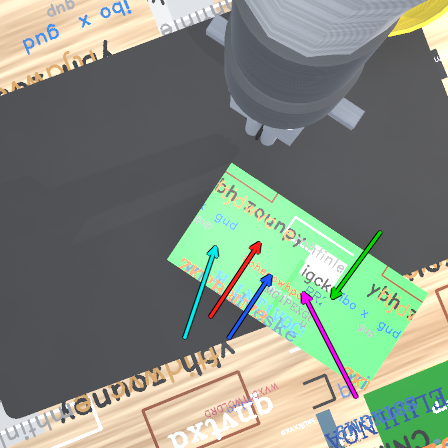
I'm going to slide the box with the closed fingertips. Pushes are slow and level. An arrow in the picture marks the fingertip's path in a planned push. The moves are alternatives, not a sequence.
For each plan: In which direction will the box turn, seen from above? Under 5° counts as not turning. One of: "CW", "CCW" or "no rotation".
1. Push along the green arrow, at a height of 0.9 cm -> CW
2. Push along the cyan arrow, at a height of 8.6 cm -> CW
